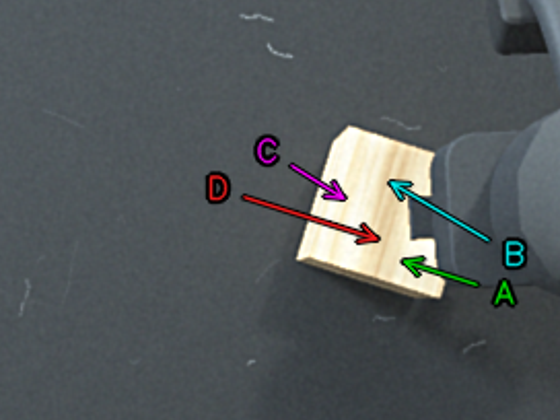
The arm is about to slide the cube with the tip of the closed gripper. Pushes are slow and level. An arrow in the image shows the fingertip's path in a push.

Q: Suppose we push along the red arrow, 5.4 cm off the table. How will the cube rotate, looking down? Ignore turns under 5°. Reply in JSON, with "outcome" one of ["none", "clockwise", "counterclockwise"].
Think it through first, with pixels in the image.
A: The push goes from [244, 197] to [376, 238].
In the image, it goes mostly right.
The center of mass is at [383, 216]. Projected to the push's height, it's at [391, 213].
The push's line passes below the center of mass.
Pushing right, below the center of mass, turns it counterclockwise.
Answer: {"outcome": "counterclockwise"}
